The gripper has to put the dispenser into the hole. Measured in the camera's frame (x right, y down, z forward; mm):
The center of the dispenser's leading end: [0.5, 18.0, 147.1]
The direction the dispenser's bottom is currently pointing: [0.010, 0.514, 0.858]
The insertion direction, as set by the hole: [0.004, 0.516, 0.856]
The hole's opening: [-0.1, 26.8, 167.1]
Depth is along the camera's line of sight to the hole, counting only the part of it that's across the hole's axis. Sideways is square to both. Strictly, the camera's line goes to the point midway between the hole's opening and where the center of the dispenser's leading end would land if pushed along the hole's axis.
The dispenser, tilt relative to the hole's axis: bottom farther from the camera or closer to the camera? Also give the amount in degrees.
0°
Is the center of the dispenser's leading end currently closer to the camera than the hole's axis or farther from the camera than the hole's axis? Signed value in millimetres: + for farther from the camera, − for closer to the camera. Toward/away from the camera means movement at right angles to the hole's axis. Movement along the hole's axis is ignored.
-3
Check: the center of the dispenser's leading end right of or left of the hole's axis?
right
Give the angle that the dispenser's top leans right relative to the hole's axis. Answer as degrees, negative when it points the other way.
0
